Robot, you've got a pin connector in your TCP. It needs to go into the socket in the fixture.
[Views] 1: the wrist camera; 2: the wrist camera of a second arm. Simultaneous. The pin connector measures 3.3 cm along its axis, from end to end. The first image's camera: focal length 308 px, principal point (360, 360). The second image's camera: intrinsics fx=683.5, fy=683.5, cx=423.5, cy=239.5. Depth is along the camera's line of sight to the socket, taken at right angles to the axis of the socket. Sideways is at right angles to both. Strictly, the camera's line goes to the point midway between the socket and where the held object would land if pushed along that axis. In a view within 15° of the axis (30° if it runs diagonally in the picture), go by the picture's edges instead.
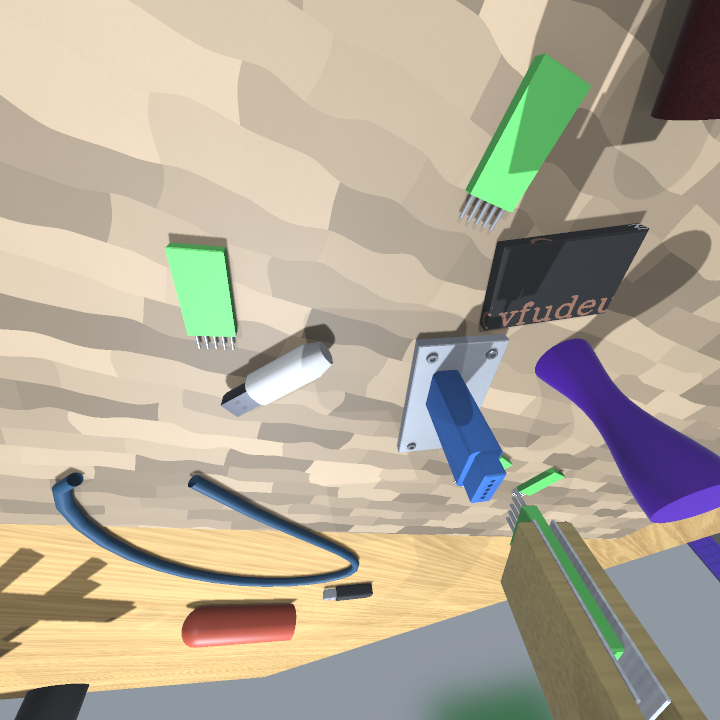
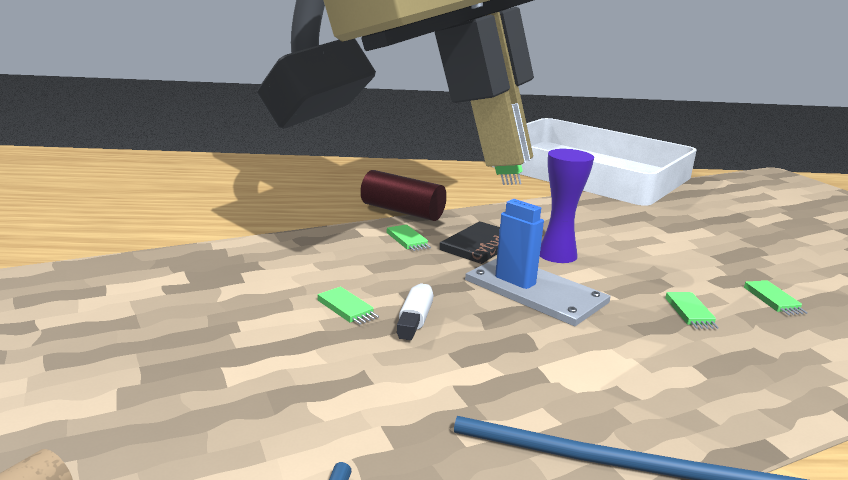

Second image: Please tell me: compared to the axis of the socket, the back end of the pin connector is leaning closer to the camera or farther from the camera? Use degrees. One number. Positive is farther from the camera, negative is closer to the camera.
+2
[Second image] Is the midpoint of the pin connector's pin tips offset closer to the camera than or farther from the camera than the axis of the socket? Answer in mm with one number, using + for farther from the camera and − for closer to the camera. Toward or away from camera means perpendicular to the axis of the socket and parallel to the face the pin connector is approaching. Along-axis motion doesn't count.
+4.5
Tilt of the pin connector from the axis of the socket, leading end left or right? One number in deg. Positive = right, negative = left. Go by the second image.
+18
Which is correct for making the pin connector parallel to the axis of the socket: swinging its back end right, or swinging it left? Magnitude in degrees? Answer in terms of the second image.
Right, 18°
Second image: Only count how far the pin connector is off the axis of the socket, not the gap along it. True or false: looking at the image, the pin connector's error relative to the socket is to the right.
False
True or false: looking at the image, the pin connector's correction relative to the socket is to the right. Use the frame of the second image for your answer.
True
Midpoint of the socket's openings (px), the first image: (488, 489)
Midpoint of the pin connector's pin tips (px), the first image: (511, 504)
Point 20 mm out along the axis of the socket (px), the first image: (523, 566)
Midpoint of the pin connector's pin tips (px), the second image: (512, 184)
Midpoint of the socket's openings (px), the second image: (523, 204)
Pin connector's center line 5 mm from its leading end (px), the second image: (509, 174)
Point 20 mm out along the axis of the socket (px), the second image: (528, 165)
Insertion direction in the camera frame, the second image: [-0.05, 0.92, 0.40]
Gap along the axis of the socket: 8.1 mm
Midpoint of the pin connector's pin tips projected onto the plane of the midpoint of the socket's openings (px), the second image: (510, 199)
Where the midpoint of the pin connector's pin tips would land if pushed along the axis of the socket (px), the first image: (497, 475)
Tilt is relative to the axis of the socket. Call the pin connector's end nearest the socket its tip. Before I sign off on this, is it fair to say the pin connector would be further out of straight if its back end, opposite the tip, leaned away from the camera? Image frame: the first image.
No
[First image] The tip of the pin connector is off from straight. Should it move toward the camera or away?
toward
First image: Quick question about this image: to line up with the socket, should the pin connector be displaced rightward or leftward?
It should be displaced leftward.
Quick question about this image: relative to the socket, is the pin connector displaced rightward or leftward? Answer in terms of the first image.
It's displaced rightward.
